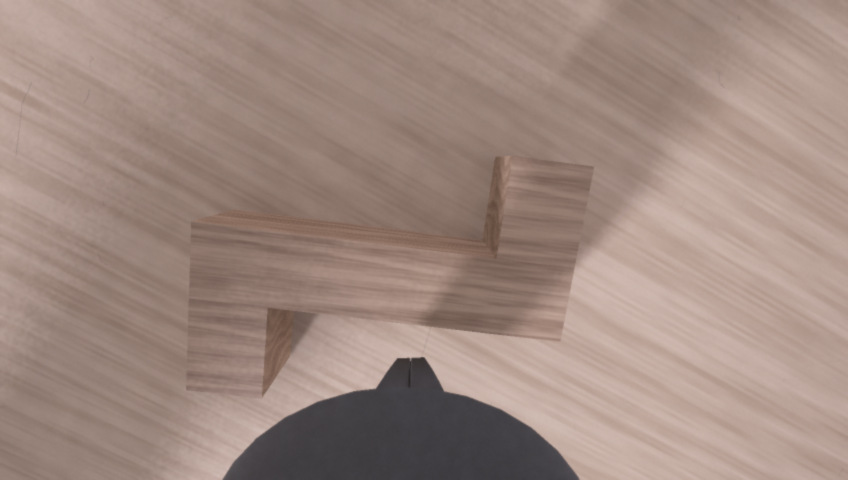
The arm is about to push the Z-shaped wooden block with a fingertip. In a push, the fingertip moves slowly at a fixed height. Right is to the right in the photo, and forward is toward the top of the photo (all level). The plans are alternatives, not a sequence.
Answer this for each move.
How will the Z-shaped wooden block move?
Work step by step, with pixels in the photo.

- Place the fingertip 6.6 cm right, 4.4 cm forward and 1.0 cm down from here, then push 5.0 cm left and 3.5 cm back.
Center of mass: [385, 270]
Path: [603, 233] to [455, 330]
Looking along the push, its line passes 3.4 cm left of the center of mass.
Pushing on the left turns it clockwise.
Answer: It slides, and turns clockwise by about 20° (seen from above).

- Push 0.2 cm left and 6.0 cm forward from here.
Center of mass: [385, 270]
Path: [411, 367] to [403, 190]
Looking along the push, its line passes 0.7 cm right of the center of mass.
Pushing on the right turns it counterclockwise.
Answer: It slides, and turns counterclockwise by about 20° (seen from above).

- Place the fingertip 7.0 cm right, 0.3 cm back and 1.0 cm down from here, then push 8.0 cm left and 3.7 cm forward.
Center of mass: [385, 270]
Path: [604, 362] to [380, 263]
Looking along the push, its line passes 0.1 cm left of the center of mass.
The fingertip meets that side 73° from head-on, so it slides along it, and the force ends up right of the center of mass.
That turns it counterclockwise.
Answer: It slides, and turns counterclockwise by about 10° (seen from above).

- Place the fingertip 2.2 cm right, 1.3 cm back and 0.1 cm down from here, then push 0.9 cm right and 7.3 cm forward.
Center of mass: [385, 270]
Path: [475, 401] to [509, 189]
Looking along the push, its line passes 3.6 cm right of the center of mass.
Pushing on the right turns it counterclockwise.
Answer: It slides, and turns counterclockwise by about 35° (seen from above).

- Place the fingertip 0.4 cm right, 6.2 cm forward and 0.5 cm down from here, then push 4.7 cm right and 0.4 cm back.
Center of mass: [385, 270]
Path: [421, 182] to [566, 193]
Looking along the push, its line passes 2.9 cm left of the center of mass.
Pushing on the left turns it clockwise.
Answer: It slides, and turns clockwise by about 10° (seen from above).

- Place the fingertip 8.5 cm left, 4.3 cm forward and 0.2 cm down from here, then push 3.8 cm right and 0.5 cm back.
Center of mass: [385, 270]
Path: [148, 241] to [267, 255]
The line of the push goes through the center of mass.
That leaves almost no lever to turn it.
Answer: It slides along with almost no turn.
